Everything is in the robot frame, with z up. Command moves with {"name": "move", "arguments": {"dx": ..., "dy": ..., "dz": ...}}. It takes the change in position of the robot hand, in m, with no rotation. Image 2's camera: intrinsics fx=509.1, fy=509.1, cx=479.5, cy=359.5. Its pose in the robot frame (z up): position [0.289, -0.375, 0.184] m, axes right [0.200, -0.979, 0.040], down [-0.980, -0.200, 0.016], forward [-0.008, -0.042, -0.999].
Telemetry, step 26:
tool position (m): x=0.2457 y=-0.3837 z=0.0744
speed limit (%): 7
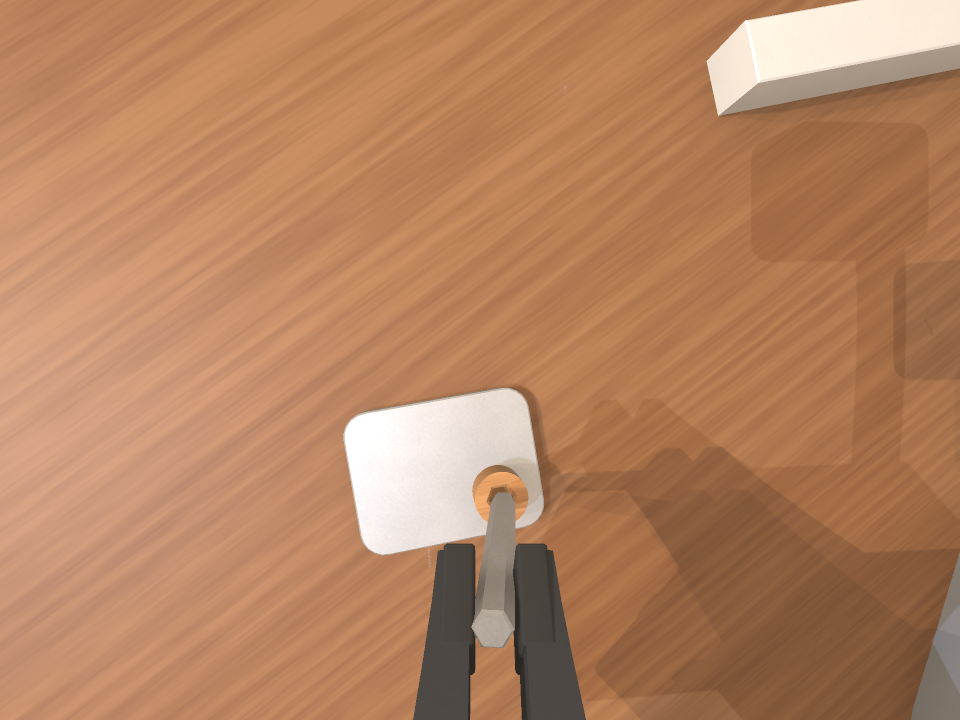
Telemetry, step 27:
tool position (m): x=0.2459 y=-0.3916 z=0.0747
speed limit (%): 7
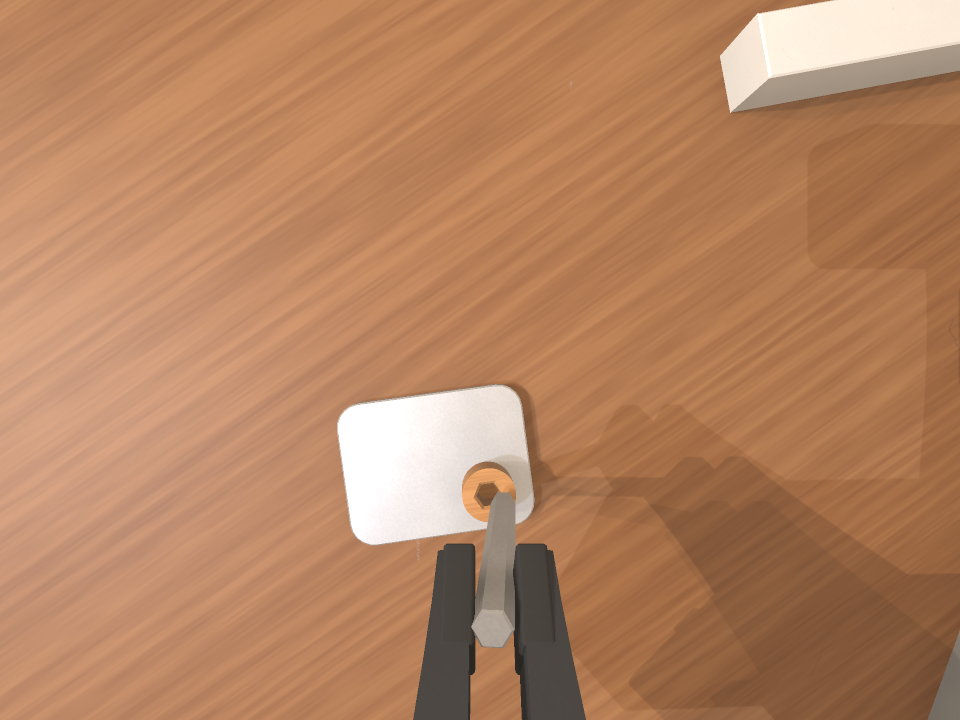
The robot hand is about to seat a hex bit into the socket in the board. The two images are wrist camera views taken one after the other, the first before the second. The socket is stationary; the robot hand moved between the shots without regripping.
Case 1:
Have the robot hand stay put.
{"name": "move", "arguments": {"dx": 0.0000, "dy": 0.0000, "dz": 0.0000}}
